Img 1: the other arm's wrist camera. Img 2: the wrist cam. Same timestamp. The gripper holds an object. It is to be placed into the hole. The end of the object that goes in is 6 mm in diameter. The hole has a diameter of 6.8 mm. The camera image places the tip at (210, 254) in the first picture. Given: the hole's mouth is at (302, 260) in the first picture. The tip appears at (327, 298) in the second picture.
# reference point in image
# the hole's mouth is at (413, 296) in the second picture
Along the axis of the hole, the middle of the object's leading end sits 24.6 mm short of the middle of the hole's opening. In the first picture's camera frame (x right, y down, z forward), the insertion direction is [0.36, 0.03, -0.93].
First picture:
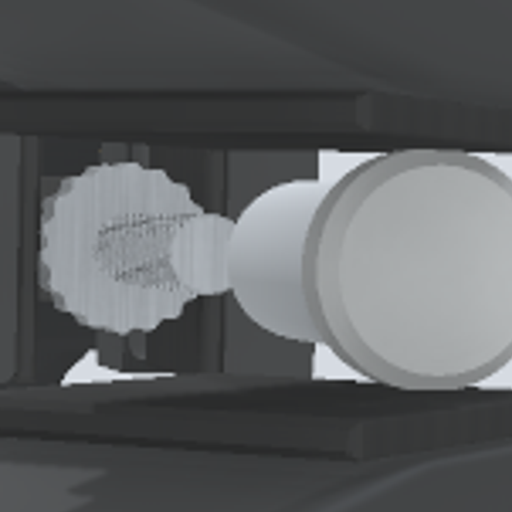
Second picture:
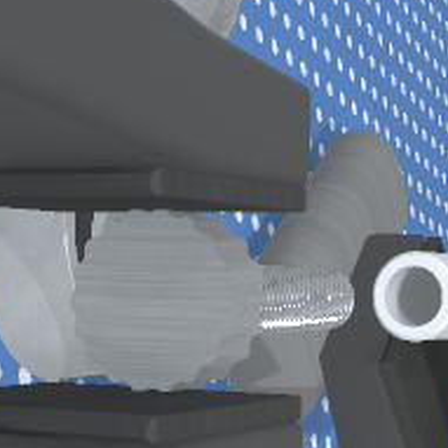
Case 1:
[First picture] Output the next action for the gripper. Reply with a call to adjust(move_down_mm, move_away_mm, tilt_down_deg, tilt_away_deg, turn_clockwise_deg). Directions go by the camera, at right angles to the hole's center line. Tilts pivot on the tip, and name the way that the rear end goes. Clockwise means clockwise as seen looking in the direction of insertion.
adjust(-0.1, 0.2, 0, 0, 0)
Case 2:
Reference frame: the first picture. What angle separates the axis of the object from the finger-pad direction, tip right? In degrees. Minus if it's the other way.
0
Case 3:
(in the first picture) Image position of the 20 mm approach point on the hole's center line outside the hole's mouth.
(227, 254)
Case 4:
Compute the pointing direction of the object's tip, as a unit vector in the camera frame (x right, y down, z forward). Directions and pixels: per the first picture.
[0.35, 0.03, -0.93]
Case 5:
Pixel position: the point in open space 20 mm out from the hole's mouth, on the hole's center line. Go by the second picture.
(346, 296)
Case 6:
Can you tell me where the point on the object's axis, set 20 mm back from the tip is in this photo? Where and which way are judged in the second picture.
(239, 299)
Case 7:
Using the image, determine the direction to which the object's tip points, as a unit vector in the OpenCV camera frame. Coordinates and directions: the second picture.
[0.43, -0.04, 0.90]
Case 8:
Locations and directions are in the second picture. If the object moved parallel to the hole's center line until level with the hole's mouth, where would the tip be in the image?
(412, 297)
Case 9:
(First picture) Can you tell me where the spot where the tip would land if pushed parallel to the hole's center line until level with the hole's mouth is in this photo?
(300, 261)
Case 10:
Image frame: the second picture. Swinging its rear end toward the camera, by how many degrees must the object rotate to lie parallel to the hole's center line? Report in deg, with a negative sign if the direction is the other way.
0
